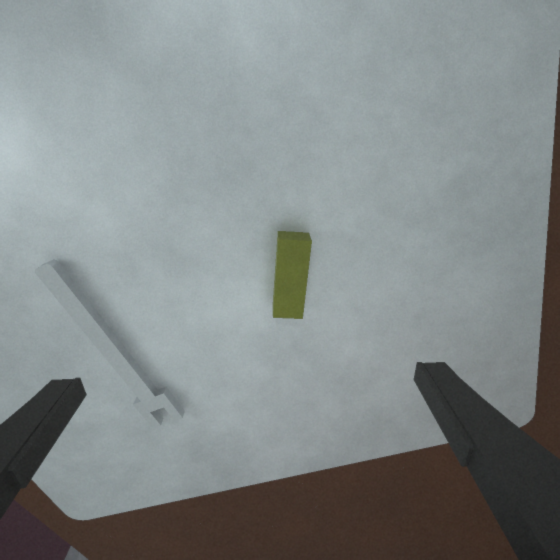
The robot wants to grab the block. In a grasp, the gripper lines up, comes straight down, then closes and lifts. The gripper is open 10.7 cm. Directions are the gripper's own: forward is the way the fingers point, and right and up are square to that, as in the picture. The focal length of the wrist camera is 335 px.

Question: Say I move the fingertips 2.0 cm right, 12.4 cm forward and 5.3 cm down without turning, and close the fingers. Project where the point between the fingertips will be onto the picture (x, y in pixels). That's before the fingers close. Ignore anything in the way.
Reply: [292, 314]

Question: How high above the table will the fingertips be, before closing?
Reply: 0.5 cm

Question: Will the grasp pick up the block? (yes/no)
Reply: no

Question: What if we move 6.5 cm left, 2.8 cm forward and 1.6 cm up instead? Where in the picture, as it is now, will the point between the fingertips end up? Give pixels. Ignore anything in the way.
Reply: [79, 300]

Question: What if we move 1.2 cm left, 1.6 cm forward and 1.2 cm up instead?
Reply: [215, 321]

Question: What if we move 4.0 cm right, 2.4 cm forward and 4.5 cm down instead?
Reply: [350, 414]

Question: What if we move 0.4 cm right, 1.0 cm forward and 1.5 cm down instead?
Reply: [264, 389]

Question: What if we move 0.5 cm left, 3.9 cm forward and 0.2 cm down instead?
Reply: [244, 319]

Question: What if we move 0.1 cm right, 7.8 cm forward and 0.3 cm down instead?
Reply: [260, 281]

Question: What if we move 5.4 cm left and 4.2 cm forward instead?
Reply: [131, 316]

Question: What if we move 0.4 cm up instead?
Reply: [249, 369]
